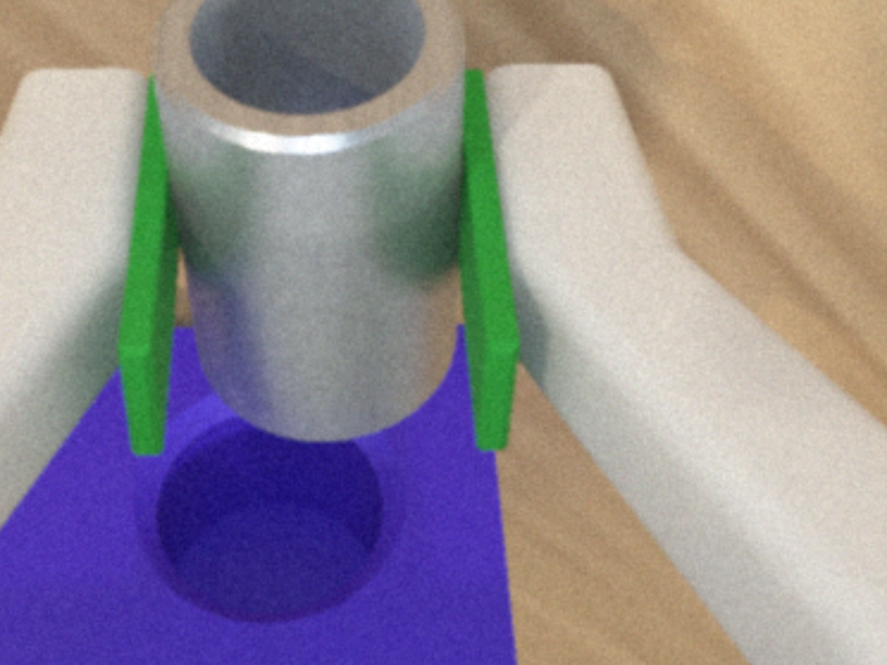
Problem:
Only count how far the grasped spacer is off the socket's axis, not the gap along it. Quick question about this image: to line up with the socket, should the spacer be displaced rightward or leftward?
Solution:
It should be displaced leftward.
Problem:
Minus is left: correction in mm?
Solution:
-5 mm
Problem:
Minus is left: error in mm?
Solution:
5 mm
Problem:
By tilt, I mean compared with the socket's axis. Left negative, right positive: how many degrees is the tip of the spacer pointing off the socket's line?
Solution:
2°
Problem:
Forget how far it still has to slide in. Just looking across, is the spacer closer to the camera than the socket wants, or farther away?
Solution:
closer
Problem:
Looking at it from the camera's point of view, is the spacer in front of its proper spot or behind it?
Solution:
front
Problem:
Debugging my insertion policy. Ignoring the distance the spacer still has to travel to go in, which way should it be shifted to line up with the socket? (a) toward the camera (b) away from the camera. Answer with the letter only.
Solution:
b
